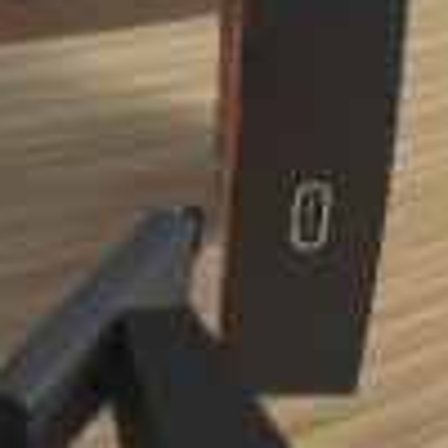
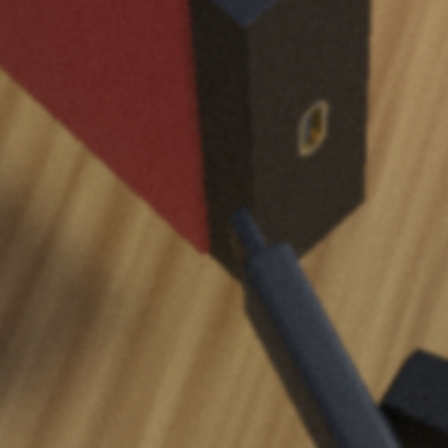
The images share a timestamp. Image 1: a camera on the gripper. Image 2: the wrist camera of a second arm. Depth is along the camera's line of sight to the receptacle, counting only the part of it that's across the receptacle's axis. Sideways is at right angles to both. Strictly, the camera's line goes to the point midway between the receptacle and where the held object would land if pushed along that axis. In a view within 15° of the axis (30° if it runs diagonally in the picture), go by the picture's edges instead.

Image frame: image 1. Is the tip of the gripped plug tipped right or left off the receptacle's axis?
Right

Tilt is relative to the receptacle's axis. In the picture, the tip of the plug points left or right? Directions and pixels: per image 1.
right

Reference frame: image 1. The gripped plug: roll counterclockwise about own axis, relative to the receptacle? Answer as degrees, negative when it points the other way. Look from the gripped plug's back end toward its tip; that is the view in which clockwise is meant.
-1

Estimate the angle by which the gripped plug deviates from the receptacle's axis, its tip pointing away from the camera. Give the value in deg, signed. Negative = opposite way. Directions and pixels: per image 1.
+2

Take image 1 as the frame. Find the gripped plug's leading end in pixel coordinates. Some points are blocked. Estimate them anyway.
(193, 230)

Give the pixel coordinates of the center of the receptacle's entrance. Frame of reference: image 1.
(310, 216)

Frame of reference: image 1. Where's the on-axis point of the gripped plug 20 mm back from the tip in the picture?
(124, 312)

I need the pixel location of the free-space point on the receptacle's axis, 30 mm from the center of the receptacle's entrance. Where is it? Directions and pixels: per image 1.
(321, 361)

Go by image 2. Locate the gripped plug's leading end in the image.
(238, 225)

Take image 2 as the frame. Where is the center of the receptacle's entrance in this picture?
(312, 128)

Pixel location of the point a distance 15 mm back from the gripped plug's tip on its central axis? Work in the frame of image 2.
(296, 334)

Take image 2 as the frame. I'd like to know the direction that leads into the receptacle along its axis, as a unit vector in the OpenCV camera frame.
[-0.71, -0.59, 0.38]

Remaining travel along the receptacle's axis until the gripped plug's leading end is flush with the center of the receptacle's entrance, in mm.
3 mm

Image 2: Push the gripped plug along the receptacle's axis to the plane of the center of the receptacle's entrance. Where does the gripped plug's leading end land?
(222, 210)

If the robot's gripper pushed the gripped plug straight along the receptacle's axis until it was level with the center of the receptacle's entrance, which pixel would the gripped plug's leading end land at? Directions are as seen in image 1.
(195, 220)

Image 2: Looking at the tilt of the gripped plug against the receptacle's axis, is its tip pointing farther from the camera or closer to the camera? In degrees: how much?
7 degrees farther
